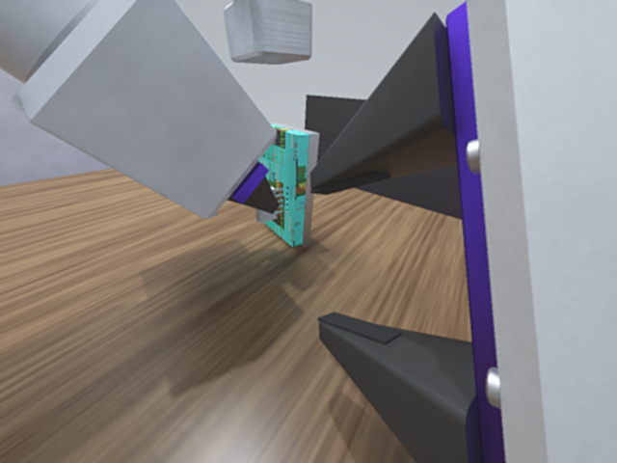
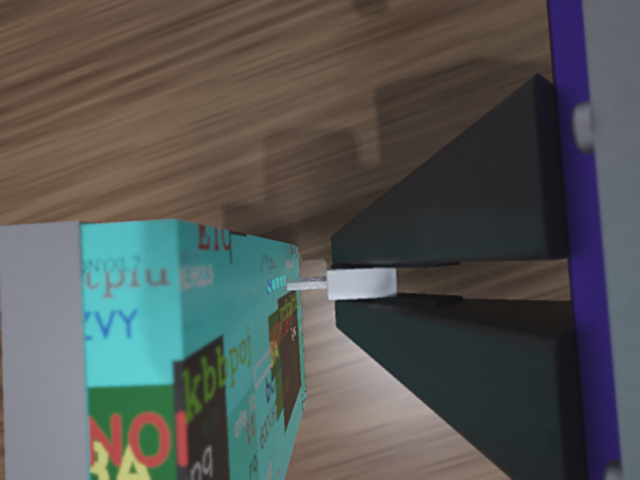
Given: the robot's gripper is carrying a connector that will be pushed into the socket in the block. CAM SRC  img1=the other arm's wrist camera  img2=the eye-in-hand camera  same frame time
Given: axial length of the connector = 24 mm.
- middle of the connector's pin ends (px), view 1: x=282, y=200
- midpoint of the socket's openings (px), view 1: x=287, y=199
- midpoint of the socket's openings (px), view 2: x=277, y=283
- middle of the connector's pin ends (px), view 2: x=294, y=283
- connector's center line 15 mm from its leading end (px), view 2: x=353, y=279
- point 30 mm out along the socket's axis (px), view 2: x=396, y=277
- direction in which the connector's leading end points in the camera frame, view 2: [-1.00, 0.06, 0.06]
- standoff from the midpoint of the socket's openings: 4.3 mm
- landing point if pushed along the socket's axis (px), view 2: x=277, y=283
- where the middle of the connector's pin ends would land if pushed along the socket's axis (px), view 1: x=287, y=199
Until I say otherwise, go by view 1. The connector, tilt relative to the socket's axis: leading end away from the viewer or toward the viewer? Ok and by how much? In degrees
0 degrees
